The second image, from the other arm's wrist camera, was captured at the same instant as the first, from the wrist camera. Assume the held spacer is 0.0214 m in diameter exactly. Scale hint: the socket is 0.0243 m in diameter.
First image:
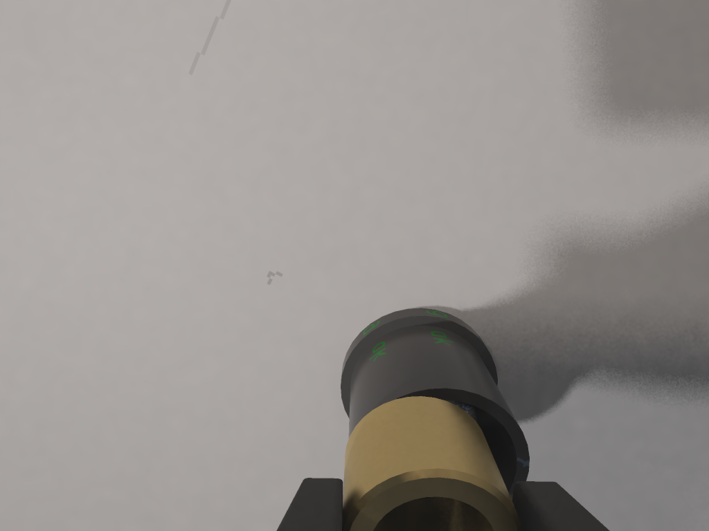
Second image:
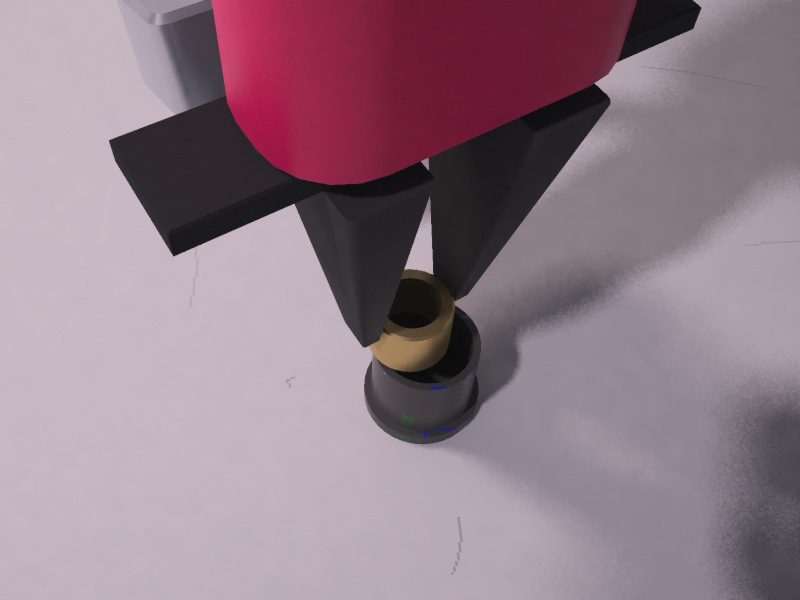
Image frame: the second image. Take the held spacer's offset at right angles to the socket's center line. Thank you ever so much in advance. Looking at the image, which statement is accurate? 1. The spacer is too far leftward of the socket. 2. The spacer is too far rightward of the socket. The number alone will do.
1

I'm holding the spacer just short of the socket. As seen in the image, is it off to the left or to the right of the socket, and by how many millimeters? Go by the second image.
To the left, 5.0 mm

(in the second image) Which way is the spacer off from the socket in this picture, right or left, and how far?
Left, 5.0 mm
